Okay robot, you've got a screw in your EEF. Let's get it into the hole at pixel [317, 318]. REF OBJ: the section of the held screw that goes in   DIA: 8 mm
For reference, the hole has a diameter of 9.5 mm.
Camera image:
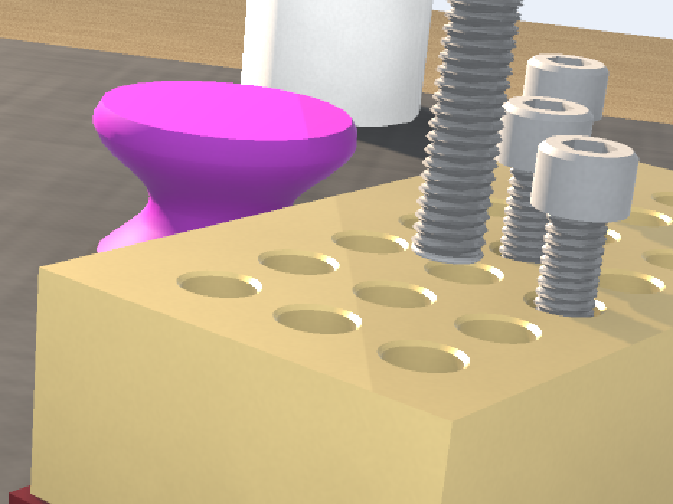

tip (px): (446, 254)
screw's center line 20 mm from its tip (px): (475, 66)
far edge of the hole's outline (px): (319, 305)
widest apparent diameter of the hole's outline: 80 px
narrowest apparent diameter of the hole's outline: 26 px
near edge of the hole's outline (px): (314, 331)
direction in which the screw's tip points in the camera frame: [-0.12, 0.92, 0.36]
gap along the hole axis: 14.9 mm
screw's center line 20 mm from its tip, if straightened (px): (470, 66)
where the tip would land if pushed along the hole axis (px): (429, 384)

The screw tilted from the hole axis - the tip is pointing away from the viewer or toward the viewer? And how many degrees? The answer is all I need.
toward, 2°

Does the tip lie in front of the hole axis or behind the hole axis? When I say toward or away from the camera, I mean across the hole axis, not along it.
in front

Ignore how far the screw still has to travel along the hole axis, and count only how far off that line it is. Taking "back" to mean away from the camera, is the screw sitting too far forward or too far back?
too far forward

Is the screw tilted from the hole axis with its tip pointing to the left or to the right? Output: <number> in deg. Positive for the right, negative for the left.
-1
